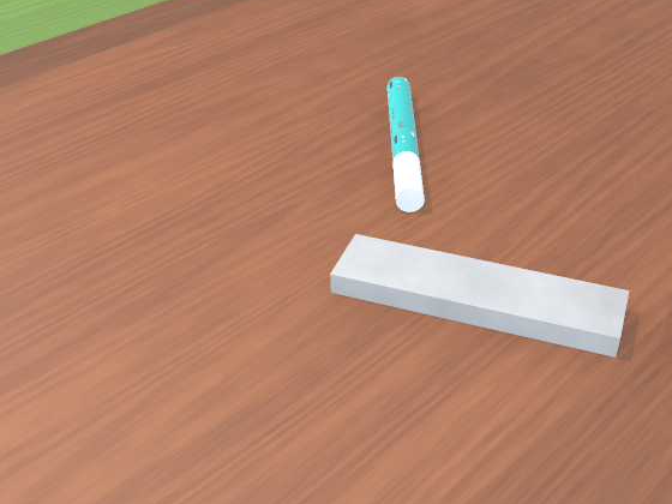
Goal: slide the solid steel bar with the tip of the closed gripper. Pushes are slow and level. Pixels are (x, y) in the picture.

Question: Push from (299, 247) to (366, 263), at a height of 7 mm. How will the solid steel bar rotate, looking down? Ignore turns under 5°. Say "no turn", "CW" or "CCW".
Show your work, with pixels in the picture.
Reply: In the picture, it goes mostly right.
The center of mass is at (477, 291).
The push's line passes through the center of mass.
Pushing right, through the center of mass, slides it with almost no turn.
Answer: no turn
